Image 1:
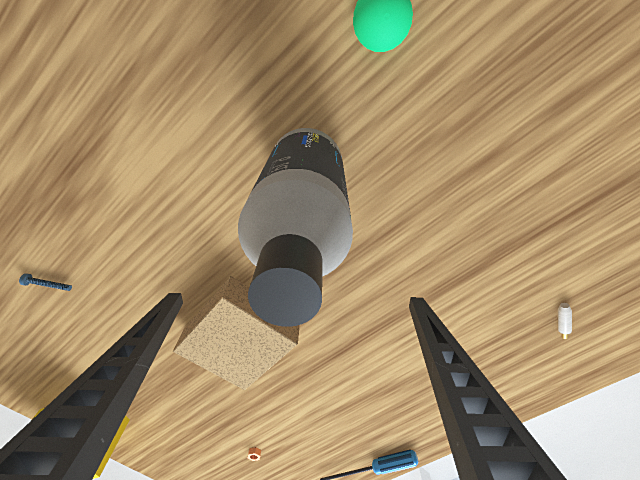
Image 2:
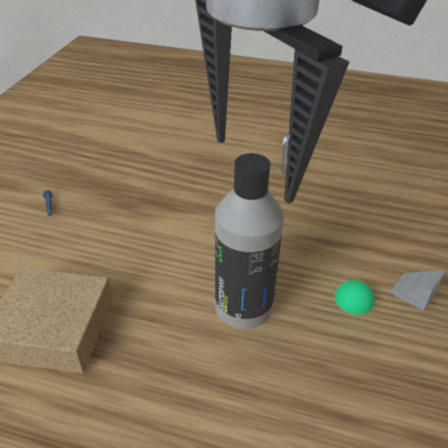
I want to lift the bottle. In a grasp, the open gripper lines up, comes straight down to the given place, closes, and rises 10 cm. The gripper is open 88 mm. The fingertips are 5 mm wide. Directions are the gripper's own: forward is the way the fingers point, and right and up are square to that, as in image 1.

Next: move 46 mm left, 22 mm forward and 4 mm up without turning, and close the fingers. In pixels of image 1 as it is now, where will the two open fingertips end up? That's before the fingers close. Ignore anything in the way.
(93, 256) and (294, 259)

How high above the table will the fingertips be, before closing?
146 mm

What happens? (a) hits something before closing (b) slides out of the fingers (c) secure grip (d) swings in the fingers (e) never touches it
a
